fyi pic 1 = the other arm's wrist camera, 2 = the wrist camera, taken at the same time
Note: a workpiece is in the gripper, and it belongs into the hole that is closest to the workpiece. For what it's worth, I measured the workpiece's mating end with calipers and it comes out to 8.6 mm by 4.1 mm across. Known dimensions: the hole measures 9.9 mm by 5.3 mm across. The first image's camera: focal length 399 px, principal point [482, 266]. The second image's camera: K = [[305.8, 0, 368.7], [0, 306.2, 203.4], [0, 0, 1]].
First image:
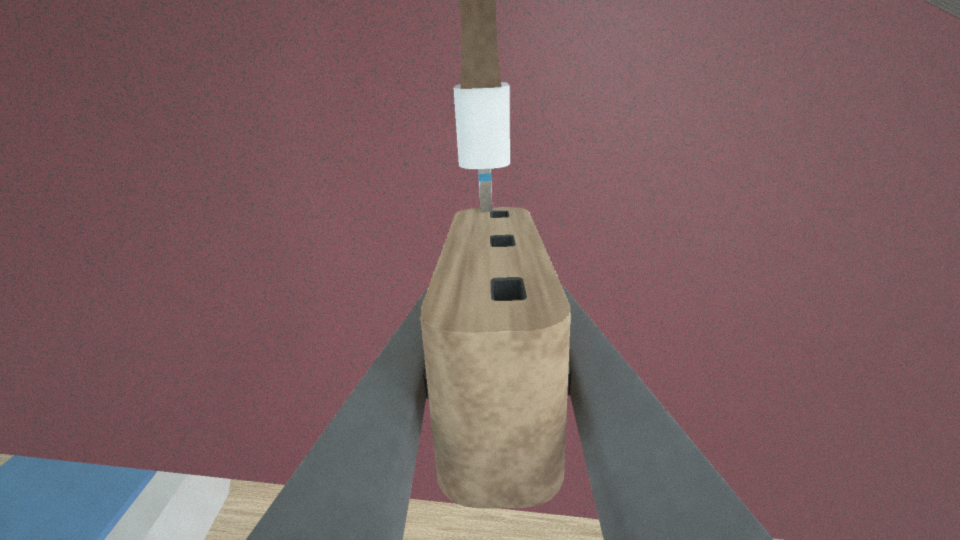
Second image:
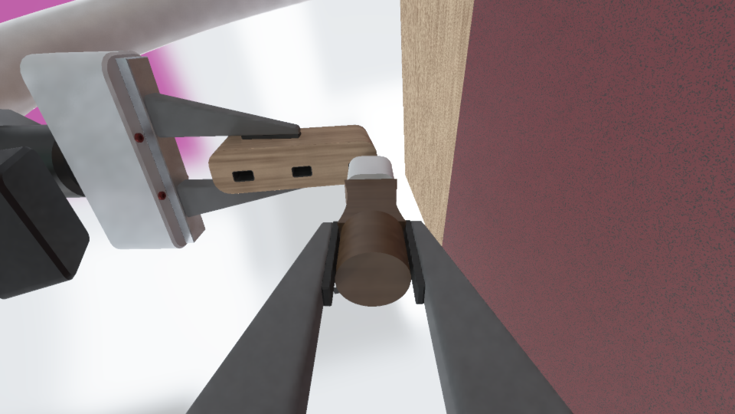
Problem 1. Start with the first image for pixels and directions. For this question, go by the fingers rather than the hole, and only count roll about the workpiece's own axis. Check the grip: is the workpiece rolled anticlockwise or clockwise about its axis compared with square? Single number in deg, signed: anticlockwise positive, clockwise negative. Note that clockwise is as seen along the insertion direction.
0

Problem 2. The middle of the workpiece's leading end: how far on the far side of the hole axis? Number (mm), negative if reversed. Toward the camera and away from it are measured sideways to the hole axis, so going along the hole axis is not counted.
7

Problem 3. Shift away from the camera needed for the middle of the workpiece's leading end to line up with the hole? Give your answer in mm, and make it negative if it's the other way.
-7

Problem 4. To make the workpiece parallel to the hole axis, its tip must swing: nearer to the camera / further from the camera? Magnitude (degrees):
Nearer, 8°

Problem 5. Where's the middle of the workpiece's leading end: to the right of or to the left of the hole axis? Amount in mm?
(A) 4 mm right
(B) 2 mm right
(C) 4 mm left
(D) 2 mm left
C

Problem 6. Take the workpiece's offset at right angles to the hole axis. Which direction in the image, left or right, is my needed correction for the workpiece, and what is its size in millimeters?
Right, 4 mm
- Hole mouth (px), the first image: [499, 214]
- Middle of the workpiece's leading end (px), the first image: [486, 207]
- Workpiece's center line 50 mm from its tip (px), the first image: [479, 38]
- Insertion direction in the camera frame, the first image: [0.04, 0.94, 0.34]
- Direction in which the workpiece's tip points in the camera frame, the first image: [0.04, 0.88, 0.47]
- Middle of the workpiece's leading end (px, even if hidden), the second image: [370, 159]
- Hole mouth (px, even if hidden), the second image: [358, 167]
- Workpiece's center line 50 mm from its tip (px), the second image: [371, 204]
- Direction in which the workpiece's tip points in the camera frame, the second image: [0.00, -0.48, 0.88]
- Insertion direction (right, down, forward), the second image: [-0.15, -0.48, 0.87]
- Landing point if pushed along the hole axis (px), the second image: [370, 159]
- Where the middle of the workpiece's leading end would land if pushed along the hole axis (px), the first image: [486, 210]

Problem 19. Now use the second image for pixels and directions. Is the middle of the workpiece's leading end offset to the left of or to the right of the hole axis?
Right

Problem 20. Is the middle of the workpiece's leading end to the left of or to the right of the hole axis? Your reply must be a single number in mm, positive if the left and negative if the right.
-8

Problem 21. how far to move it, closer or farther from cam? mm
farther, 2 mm

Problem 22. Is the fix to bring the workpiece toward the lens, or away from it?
Away from the lens, 2 mm.
